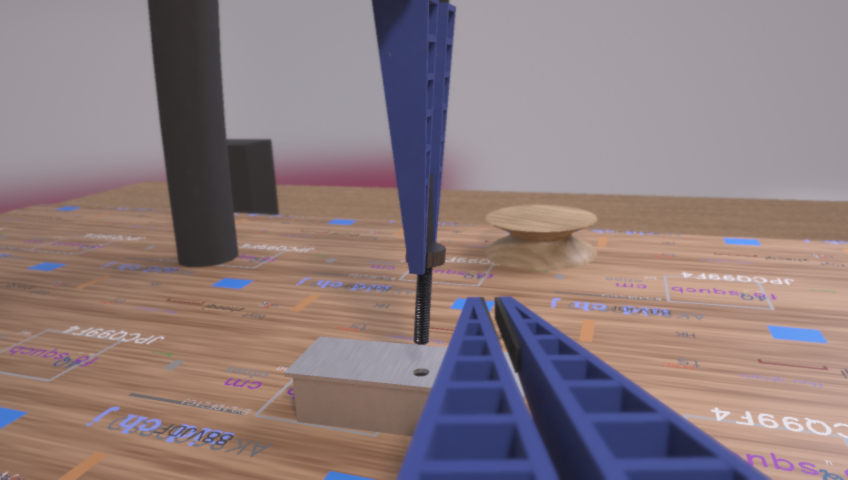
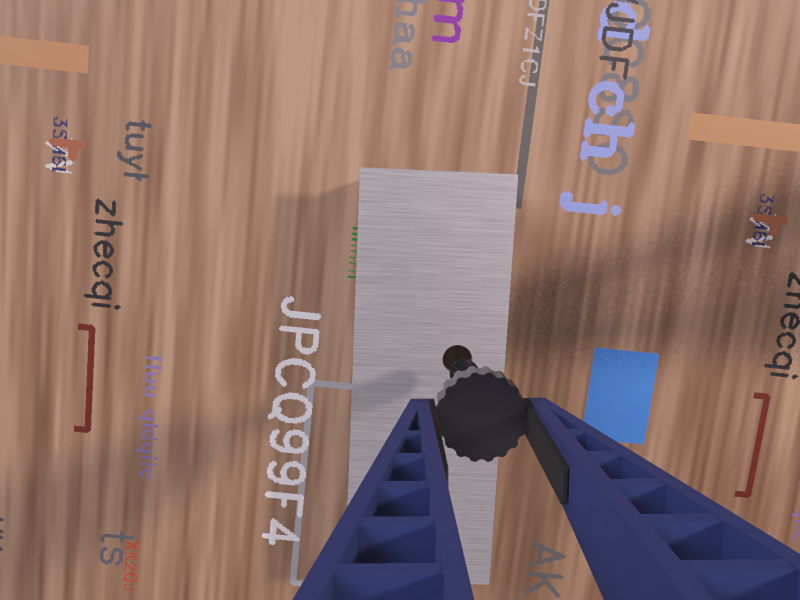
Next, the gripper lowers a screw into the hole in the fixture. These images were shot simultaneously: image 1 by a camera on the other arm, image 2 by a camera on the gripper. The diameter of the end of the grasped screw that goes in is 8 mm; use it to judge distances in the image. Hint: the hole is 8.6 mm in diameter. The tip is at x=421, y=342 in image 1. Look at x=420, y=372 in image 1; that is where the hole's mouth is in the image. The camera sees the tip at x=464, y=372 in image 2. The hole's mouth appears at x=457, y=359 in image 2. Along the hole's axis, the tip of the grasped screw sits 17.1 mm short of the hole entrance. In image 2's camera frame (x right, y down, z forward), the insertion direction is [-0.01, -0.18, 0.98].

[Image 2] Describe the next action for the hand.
Tilt the screw's rear end 5° further from the camera, pivoting on its tip. Shift the screw 0.6 mm to the left and 0.7 mm further from the camera. Then guide it straight in.
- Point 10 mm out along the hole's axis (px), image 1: x=420, y=354
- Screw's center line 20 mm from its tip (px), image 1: x=423, y=304
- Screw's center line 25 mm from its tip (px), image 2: x=471, y=392
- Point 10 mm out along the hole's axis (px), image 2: x=460, y=368
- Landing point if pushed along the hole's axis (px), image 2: x=458, y=356
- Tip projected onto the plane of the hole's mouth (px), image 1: x=422, y=372

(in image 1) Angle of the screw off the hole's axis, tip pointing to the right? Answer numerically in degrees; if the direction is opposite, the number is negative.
-5

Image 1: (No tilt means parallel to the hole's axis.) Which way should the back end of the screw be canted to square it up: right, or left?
It should be canted left.
